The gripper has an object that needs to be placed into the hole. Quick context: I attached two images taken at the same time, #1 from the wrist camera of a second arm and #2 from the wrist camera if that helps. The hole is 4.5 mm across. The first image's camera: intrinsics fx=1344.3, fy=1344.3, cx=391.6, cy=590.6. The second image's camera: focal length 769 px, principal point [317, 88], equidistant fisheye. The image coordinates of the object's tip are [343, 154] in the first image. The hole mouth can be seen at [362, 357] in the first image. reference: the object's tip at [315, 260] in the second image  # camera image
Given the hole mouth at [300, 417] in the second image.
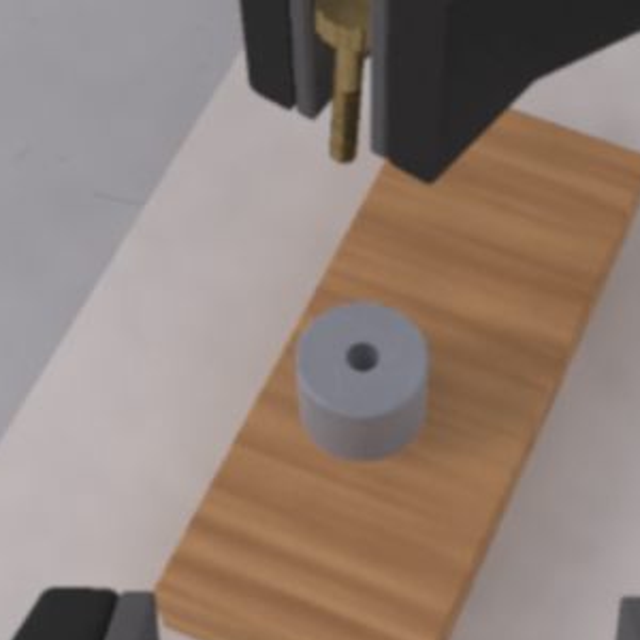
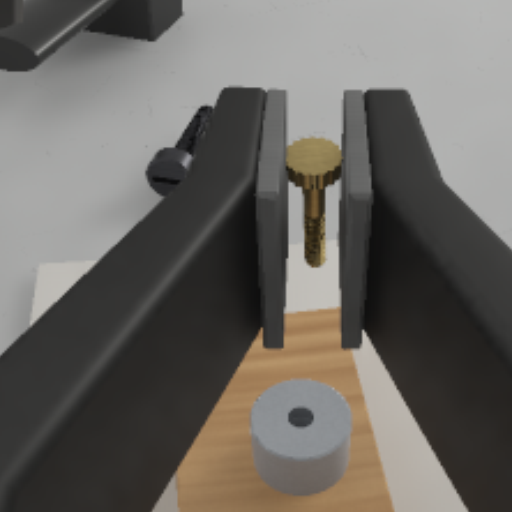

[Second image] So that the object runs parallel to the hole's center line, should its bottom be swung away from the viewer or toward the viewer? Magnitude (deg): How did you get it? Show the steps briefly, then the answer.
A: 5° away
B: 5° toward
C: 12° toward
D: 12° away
Bottom at [315, 260]
10 mm back along its center line: [314, 209]
If it were straight, that would be at [316, 204]
The difference has a component of 4.5 px toward the viewer
At about 4.88 px/mm, that's 4.5 / 4.88 = 0.9 mm
Its upper end leans asin(0.9 / 10) = 5° that way, so its bottom points away from the viewer
Final answer: B

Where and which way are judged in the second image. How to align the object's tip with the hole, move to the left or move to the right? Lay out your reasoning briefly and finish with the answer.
Bottom at [315, 260], hole at [300, 417]
Gap along the axis ≈ 38.1 mm
Pushed straight in, it lands at [313, 416]
Its miss has a component of 12.6 px to the right
Scale that way ≈ 5.8 px/mm
Offset = 12.6 / 5.8 = 2.2 mm
Final answer: Left

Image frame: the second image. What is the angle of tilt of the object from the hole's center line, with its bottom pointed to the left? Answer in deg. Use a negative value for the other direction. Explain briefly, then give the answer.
Bottom at [315, 260]
10 mm back along its center line: [314, 209]
If it were straight, that would be at [316, 204]
The difference has a component of 1.7 px to the left
At about 7.67 px/mm, that's 1.7 / 7.67 = 0.2 mm
Its upper end leans asin(0.2 / 10) = 1° that way, so its bottom points to the right
Final answer: -1
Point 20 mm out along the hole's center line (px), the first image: [362, 265]
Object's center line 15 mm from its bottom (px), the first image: [351, 40]
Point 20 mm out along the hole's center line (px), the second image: [300, 344]
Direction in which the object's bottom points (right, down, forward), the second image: [0.01, 0.81, 0.59]
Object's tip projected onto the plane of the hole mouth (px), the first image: [347, 350]
